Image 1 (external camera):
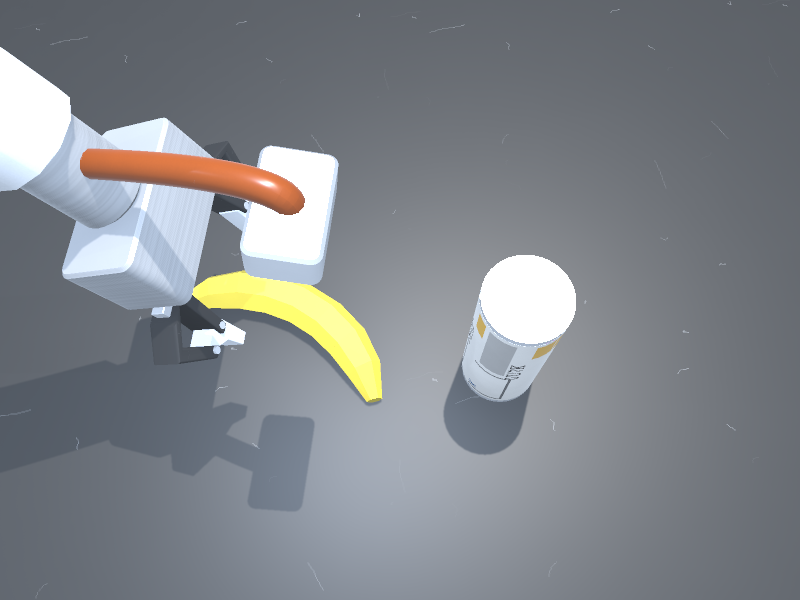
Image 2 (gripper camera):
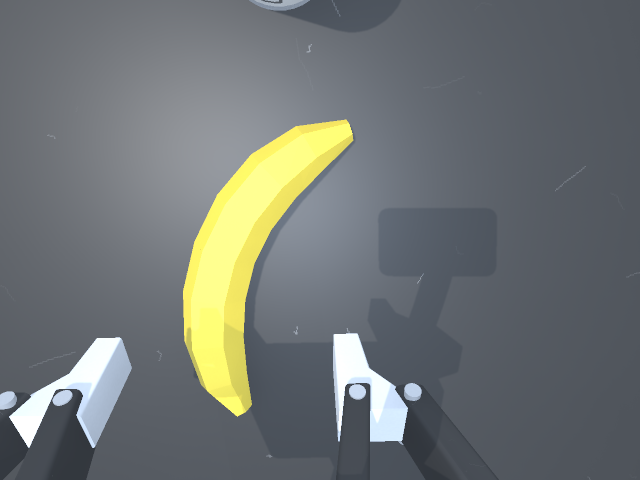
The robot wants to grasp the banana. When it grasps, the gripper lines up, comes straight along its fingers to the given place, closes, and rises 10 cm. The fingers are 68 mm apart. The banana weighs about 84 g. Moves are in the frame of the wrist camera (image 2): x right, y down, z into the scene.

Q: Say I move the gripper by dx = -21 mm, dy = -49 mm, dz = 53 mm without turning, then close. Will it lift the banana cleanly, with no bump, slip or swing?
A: No

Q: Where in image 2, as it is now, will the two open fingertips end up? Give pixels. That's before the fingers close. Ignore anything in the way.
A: (135, 215) and (284, 214)

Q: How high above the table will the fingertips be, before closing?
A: 30 mm

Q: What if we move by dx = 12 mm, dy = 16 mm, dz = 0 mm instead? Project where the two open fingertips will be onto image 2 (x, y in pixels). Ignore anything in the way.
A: (162, 403) and (368, 399)

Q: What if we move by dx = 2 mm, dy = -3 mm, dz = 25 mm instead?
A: (161, 327) and (335, 324)

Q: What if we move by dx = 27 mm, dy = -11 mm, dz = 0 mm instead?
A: (208, 321) and (413, 317)

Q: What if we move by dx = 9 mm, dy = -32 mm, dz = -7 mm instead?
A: (143, 258) and (361, 256)
